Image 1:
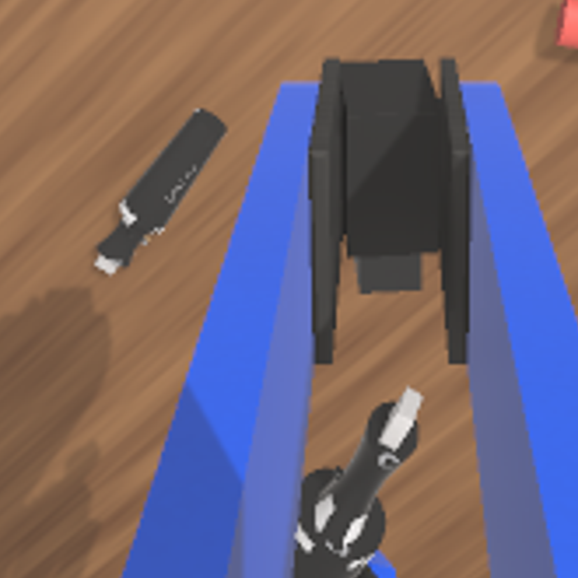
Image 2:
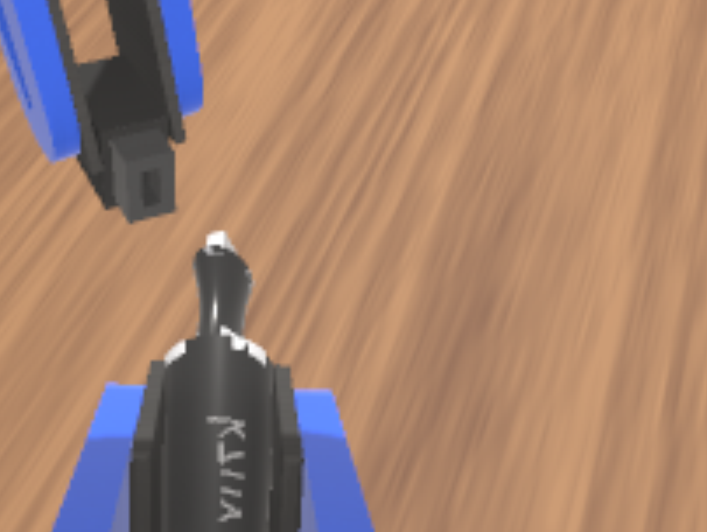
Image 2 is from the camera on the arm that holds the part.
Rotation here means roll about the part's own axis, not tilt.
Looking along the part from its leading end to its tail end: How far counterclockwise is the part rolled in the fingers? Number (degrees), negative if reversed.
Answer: -22.1
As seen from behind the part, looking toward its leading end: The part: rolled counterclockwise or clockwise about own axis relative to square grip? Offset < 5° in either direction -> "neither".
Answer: counterclockwise
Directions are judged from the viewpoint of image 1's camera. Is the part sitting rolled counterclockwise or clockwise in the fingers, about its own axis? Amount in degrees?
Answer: 22.1° clockwise
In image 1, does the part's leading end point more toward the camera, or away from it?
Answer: toward
